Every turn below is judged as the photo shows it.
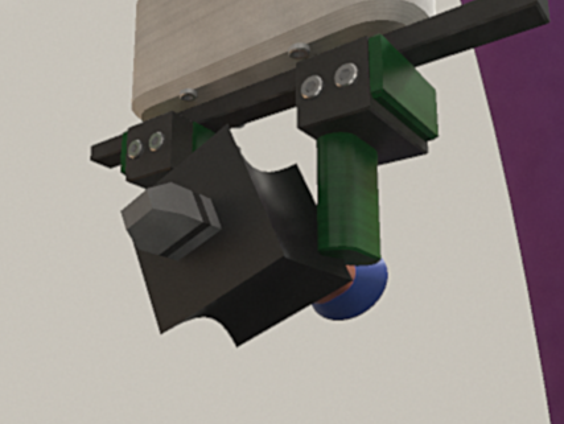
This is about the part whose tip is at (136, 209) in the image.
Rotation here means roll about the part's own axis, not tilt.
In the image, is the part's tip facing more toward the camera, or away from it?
toward
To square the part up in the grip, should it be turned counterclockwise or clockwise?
clockwise
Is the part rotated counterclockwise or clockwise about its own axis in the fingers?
counterclockwise
